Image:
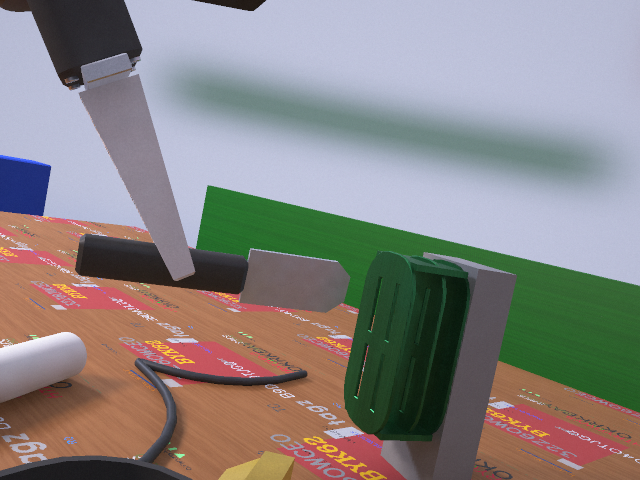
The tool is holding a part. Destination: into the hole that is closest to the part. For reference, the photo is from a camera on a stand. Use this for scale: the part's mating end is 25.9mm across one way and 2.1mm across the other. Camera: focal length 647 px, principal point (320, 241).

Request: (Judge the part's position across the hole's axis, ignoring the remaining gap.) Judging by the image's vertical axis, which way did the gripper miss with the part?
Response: Up

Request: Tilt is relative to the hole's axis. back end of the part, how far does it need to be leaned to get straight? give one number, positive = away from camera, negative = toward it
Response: -5°

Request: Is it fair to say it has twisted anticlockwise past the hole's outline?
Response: No

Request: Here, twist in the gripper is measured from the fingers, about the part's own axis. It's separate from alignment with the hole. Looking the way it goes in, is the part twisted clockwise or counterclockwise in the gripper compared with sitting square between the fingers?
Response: It's twisted clockwise in the gripper.
